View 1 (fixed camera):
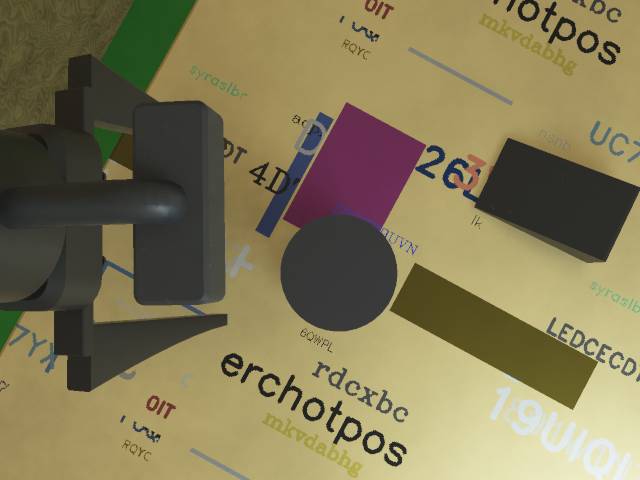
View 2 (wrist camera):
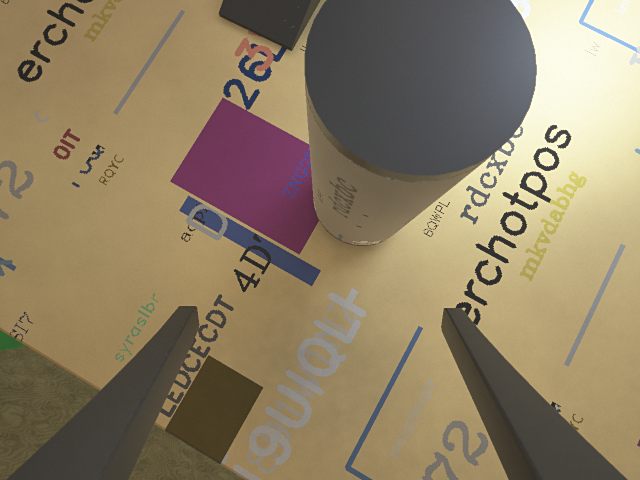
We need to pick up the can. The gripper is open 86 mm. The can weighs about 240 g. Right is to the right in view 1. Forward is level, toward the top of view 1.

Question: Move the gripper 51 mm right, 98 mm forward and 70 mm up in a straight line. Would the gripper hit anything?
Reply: No
